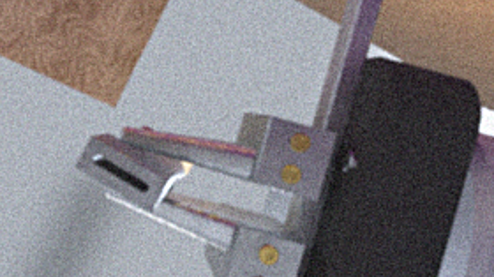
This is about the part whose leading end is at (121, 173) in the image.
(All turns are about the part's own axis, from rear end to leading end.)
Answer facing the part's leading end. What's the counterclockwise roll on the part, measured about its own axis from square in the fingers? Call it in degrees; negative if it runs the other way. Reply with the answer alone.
-14
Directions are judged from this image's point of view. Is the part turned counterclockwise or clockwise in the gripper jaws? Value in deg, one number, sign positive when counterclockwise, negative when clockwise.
-14
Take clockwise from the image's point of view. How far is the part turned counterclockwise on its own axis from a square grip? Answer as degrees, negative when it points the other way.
-14
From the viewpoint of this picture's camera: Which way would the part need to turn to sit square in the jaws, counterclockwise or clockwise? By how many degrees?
14° counterclockwise
